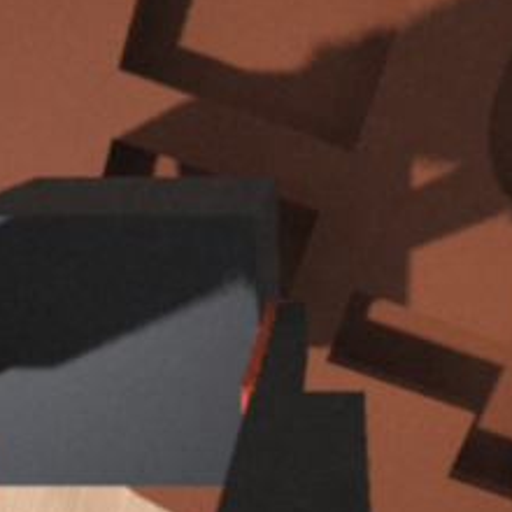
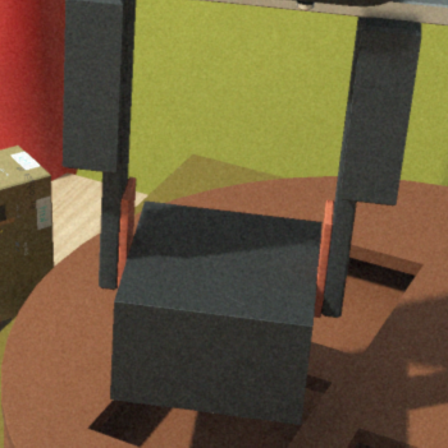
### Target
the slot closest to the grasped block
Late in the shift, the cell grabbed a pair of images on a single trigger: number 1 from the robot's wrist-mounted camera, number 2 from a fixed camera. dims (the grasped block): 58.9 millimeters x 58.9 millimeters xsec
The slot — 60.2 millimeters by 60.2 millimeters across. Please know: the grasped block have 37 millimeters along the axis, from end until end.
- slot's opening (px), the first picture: [185, 271]
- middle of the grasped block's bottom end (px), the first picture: [164, 289]
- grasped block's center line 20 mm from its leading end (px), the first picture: [139, 322]
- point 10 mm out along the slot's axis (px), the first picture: [175, 284]
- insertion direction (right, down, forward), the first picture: [0.04, -0.22, 0.97]
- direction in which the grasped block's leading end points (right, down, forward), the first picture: [0.00, -0.23, 0.97]
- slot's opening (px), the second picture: [212, 404]
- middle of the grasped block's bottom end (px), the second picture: [215, 354]
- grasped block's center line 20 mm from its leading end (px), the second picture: [219, 304]
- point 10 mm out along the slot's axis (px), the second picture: [213, 380]
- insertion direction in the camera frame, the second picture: [-0.01, 0.88, 0.47]
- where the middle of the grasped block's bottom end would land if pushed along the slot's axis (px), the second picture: [213, 401]
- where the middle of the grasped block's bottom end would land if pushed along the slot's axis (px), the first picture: [186, 265]

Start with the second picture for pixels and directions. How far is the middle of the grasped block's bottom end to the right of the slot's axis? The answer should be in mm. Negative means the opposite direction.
0

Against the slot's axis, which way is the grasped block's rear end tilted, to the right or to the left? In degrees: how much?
right, 2.4°

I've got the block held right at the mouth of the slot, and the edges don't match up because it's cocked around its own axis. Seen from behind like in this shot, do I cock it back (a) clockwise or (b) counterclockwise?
a

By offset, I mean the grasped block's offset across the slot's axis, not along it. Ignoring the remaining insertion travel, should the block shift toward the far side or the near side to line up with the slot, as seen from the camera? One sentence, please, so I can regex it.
It should shift toward the near side.

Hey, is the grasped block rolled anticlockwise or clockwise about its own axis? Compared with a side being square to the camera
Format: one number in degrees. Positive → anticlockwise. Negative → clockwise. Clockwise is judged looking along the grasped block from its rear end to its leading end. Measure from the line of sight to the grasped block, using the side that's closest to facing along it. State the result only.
-3.4
